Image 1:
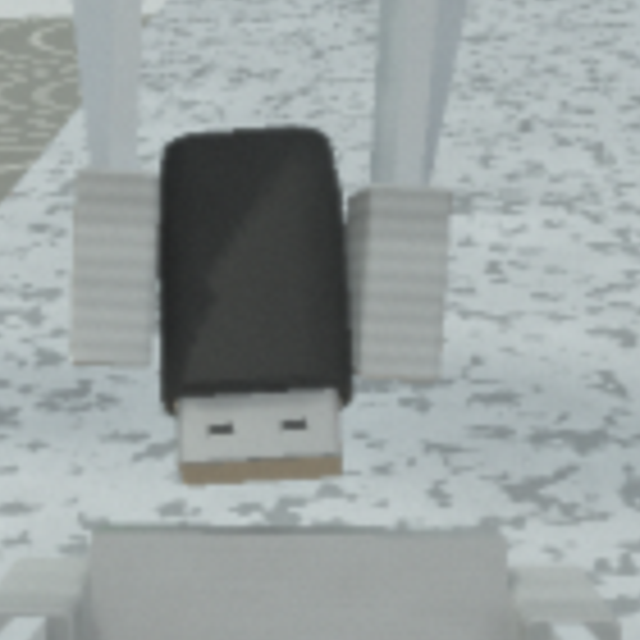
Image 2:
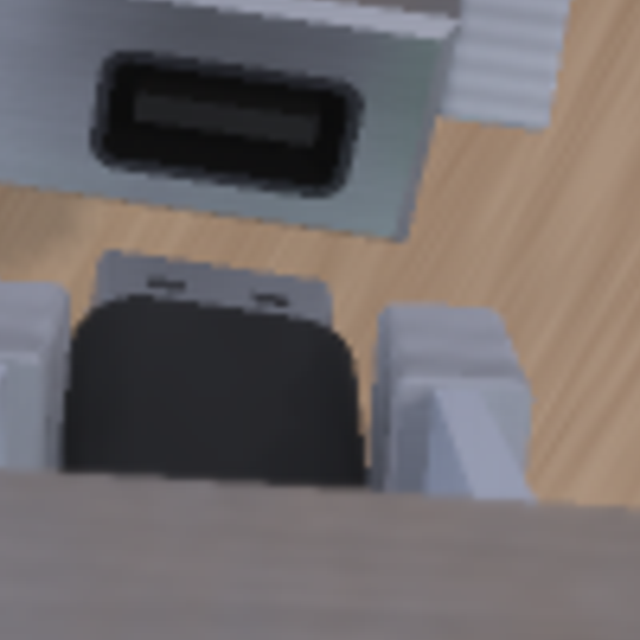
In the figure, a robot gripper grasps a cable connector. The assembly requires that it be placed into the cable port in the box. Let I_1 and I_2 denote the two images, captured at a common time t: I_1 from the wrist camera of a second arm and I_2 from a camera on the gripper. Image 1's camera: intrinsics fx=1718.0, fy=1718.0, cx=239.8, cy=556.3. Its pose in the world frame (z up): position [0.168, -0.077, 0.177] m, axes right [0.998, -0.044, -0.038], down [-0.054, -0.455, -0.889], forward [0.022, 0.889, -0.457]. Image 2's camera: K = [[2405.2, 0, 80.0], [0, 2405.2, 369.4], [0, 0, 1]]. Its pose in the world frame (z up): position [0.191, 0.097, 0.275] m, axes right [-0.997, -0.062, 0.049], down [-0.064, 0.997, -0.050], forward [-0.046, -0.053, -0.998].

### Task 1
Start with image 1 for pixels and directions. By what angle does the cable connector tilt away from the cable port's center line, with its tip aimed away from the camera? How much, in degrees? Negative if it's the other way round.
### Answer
-0.4
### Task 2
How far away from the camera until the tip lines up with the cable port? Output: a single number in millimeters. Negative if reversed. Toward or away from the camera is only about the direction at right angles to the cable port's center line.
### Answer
-8.5
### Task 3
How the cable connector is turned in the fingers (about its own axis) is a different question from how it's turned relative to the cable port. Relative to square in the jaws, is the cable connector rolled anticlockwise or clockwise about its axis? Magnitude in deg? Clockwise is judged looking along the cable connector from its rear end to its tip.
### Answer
Clockwise, 8.7°
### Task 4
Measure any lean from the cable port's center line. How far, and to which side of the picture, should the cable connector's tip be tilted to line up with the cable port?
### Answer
3.5° to the left
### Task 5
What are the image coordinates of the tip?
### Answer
(261, 471)
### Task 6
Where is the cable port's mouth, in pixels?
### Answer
(261, 551)
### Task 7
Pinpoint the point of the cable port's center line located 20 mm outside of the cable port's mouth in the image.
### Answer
(265, 355)
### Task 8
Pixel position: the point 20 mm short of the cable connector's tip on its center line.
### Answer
(253, 290)
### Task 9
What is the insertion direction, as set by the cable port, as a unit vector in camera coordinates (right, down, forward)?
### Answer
[-0.02, 0.97, -0.25]
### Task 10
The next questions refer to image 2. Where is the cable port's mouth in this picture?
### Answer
(225, 125)
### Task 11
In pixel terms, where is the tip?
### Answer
(206, 306)
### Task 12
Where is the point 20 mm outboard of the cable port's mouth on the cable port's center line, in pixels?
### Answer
(214, 287)
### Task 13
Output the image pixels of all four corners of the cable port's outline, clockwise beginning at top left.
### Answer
(114, 59), (353, 93), (332, 189), (100, 155)
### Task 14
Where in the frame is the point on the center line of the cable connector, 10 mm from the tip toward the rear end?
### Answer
(209, 395)
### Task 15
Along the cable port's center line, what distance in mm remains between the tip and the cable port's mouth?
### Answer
10.7 mm
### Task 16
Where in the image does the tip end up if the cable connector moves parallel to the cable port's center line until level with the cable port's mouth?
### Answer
(212, 221)
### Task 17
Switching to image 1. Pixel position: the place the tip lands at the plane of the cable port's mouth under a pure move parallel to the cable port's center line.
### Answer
(259, 573)
